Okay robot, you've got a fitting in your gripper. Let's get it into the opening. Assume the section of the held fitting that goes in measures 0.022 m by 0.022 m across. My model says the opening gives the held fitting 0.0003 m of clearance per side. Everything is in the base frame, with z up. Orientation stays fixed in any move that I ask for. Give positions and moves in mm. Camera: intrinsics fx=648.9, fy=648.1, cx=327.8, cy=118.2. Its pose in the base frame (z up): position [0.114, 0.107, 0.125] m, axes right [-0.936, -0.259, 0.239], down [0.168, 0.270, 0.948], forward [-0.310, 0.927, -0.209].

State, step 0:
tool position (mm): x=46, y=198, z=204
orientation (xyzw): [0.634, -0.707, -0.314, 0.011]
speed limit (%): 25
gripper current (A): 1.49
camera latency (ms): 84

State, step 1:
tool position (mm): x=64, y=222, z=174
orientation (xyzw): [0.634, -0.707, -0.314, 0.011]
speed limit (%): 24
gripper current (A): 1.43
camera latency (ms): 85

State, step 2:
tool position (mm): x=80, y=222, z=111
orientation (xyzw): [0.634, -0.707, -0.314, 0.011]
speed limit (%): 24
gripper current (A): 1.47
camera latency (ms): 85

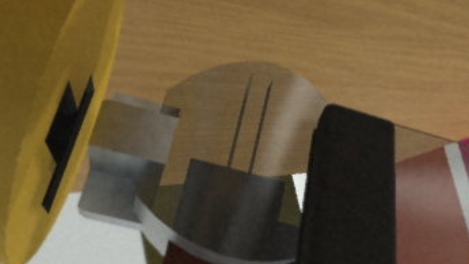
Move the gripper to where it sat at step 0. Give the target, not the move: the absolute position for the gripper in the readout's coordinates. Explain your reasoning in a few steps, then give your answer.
Now at x=80, y=222, z=111
Move by x=-34, y=-24, z=93
x: 80 - 34 = 46
y: 222 - 24 = 198
z: 111 + 93 = 204
=> x=46, y=198, z=204

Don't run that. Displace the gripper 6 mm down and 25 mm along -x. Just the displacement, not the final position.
x=-25, y=0, z=-6
